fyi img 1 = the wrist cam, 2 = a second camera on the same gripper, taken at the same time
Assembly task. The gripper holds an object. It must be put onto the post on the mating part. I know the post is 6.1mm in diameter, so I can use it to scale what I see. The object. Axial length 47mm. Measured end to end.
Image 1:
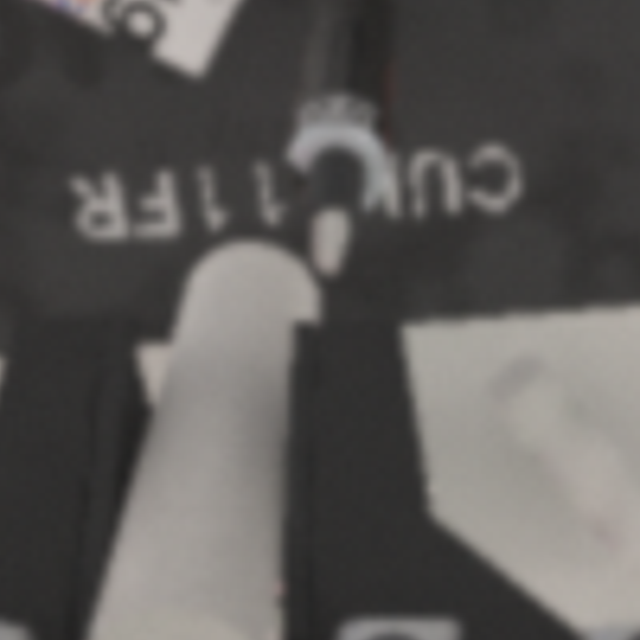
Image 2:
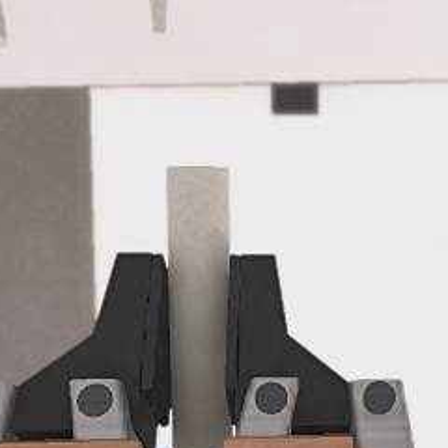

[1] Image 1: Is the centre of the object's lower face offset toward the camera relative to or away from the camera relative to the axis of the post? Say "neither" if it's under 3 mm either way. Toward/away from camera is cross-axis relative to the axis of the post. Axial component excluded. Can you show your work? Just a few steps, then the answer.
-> Image 1: leading end at [253, 299], post at [328, 263]
Image 2: leading end at [197, 167], post at [159, 33]
Let g be the gap along the axis, d the offset away from image 1's camera, and s the offset to the right in image 1
s ≈ -5.6 mm
In image 1 it looks 3.5 mm out along the axis: 0.44 g + 0.9 d + 0.04 s = 3.5
In image 2 it looks 19.8 mm out along the axis: 0.98 g - 0.21 d = 19.8
Solving: g = 19.1 mm, d = -5.2 mm
So: Toward

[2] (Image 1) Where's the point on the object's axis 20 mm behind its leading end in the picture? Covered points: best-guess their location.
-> [226, 430]

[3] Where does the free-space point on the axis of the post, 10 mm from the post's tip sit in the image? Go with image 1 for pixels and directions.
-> [322, 314]

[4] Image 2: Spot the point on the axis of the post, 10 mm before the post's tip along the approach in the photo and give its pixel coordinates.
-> [160, 102]

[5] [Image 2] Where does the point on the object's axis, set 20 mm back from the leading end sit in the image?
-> [200, 291]

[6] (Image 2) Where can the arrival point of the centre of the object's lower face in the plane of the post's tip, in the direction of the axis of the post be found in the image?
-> [196, 43]

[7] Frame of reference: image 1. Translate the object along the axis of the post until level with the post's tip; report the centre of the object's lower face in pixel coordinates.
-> [271, 200]

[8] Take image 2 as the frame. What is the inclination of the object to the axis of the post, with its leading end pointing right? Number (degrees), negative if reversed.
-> 0

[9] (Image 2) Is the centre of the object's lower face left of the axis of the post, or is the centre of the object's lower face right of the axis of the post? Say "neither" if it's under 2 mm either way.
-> Right

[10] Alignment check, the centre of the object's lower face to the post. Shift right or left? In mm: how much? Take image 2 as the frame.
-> 5.5 mm left
